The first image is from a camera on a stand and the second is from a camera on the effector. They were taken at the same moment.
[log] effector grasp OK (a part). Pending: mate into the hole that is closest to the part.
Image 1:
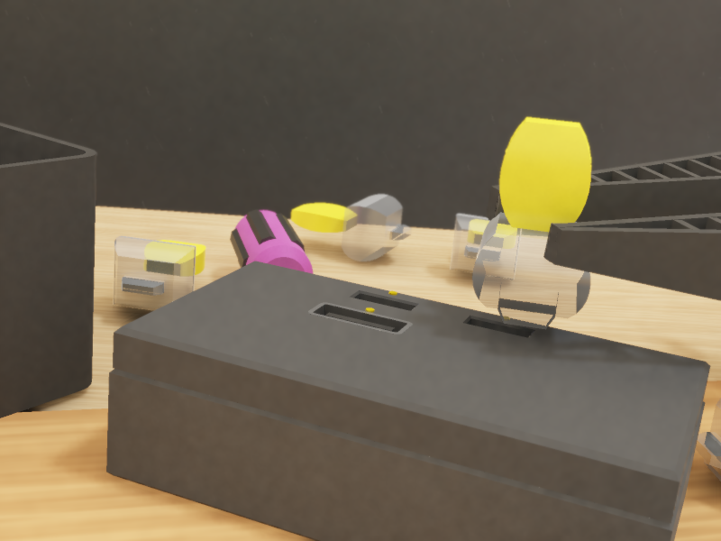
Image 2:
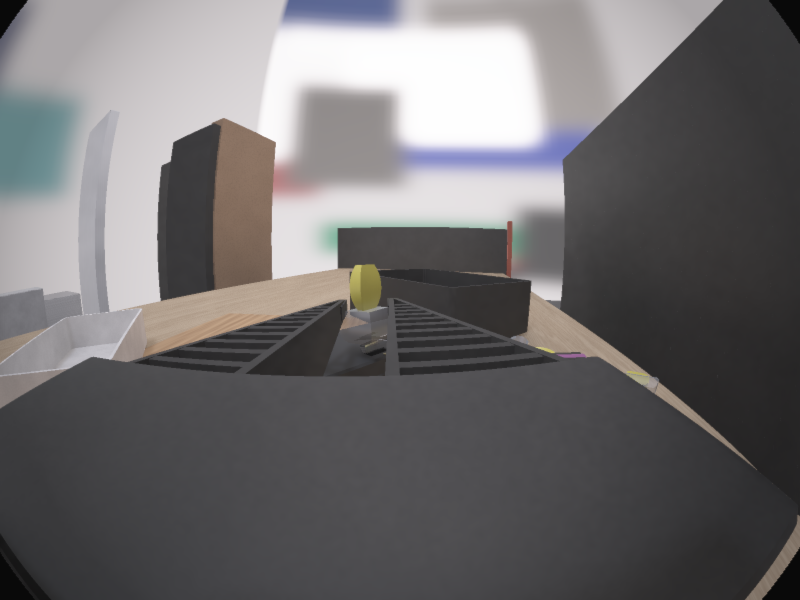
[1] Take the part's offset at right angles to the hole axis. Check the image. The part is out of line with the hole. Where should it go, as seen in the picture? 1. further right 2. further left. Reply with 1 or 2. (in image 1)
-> 2
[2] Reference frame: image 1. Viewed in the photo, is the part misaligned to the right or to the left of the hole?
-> Right
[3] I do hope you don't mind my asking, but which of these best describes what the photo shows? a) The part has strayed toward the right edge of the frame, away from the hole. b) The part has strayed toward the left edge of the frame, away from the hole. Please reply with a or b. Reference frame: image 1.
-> a
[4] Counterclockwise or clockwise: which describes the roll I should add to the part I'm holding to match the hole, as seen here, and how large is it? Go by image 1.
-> Clockwise, 11.7°.
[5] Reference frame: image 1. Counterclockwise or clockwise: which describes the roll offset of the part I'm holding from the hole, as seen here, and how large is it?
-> Counterclockwise, 11.7°.
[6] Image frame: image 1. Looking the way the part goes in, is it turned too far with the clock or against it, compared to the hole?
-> Against it
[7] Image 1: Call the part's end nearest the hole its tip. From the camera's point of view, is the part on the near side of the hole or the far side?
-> The near side.
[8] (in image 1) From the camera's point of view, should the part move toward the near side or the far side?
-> Toward the far side.
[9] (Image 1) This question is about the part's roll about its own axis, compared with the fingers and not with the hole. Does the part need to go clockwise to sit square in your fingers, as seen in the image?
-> No
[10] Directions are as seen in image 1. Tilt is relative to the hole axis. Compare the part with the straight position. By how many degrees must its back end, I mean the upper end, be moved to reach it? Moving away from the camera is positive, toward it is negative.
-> +4.2°
